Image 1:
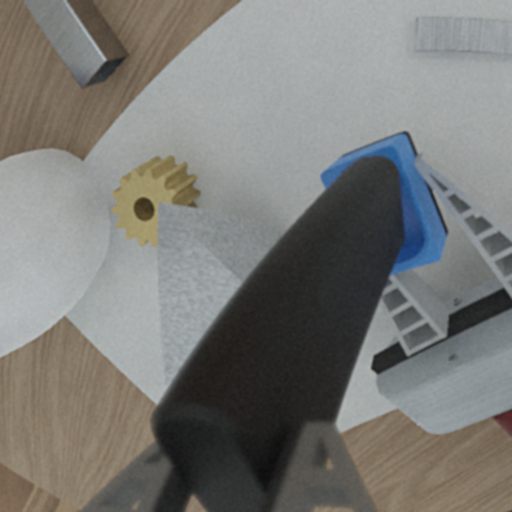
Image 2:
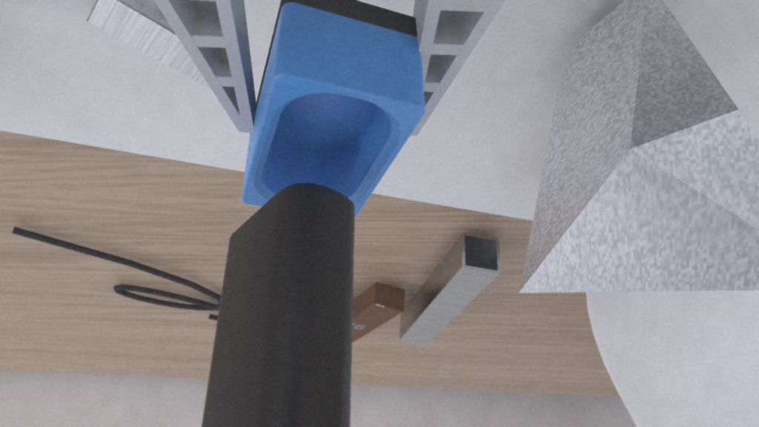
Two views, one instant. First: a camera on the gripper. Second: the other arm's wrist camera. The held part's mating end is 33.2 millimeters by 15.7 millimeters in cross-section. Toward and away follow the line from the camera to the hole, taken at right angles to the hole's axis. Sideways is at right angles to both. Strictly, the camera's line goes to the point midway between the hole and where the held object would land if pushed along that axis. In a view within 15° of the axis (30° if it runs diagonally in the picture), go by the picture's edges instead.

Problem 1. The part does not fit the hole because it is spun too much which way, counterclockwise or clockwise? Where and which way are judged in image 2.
clockwise

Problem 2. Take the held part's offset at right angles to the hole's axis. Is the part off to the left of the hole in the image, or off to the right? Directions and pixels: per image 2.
It's off to the left.

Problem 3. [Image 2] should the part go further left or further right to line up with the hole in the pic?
further right

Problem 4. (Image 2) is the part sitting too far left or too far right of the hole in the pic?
too far left

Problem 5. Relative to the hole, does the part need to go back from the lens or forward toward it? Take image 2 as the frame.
Forward toward the lens, 6.1 mm.
